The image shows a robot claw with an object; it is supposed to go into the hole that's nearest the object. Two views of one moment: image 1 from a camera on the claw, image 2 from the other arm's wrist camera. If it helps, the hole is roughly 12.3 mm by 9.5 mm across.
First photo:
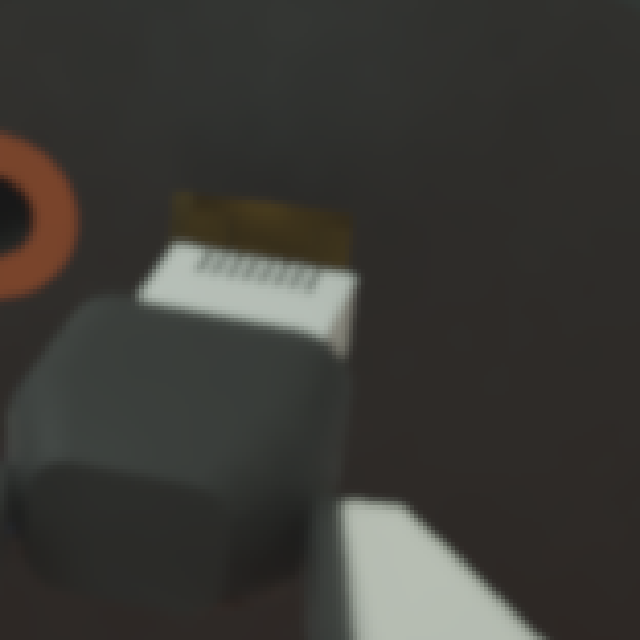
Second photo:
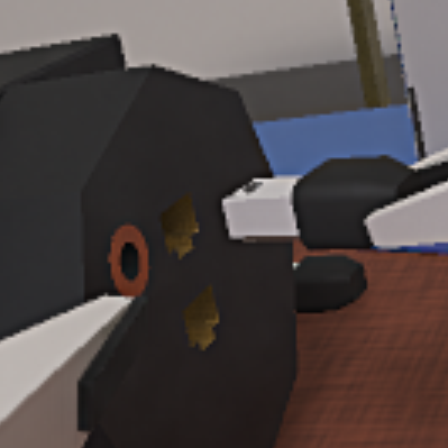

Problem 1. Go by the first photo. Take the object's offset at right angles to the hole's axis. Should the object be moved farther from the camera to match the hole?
Yes
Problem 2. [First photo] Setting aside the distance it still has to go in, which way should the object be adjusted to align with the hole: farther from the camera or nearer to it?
Farther
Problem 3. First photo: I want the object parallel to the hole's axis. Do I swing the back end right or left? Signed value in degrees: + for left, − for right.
-7
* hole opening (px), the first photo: (258, 251)
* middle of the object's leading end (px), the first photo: (260, 306)
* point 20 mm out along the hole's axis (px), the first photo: (226, 375)
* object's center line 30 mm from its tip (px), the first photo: (137, 517)
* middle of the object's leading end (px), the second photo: (242, 207)
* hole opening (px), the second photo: (179, 222)
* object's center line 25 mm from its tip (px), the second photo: (370, 201)
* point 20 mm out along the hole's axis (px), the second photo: (281, 214)
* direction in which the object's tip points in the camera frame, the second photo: [-0.89, 0.02, 0.45]
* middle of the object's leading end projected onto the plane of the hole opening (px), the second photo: (180, 212)
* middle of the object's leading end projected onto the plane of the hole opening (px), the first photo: (278, 233)
